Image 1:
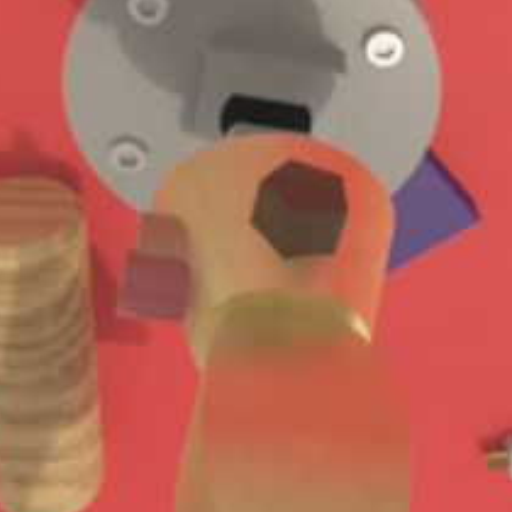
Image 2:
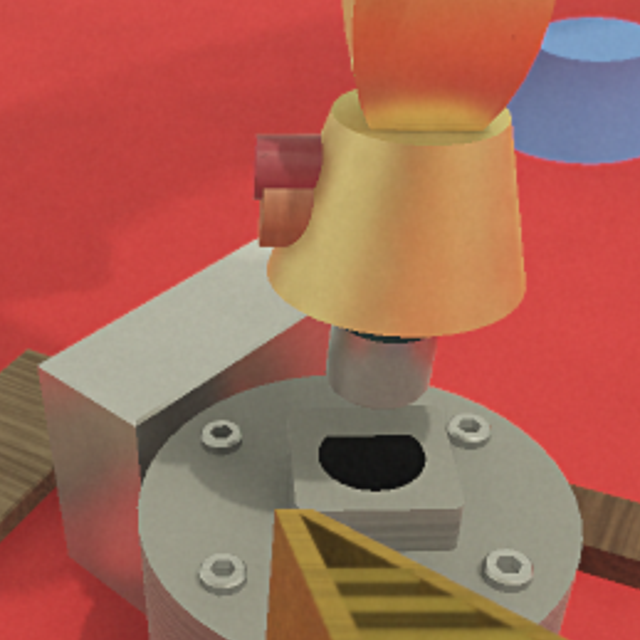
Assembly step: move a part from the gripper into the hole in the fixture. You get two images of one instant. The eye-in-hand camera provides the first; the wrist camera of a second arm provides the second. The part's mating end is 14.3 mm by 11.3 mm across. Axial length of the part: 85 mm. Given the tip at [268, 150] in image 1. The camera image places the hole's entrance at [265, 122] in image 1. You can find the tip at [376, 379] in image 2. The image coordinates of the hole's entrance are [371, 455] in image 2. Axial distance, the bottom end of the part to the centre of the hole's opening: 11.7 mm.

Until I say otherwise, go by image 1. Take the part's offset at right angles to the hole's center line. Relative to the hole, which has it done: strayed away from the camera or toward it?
toward
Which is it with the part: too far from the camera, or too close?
Too close to the camera, 3 mm.
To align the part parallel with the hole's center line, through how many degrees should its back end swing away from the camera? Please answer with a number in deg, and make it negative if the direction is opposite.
0
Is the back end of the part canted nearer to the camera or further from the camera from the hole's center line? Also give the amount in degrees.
0 degrees
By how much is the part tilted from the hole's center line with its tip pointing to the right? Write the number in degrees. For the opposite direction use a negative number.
-3
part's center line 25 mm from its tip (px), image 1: [275, 264]
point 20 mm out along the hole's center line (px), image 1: [262, 198]
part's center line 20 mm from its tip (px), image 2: [397, 253]
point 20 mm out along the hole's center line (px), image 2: [381, 341]
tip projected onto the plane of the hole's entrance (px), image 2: [370, 443]
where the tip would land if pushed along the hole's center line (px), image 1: [270, 108]
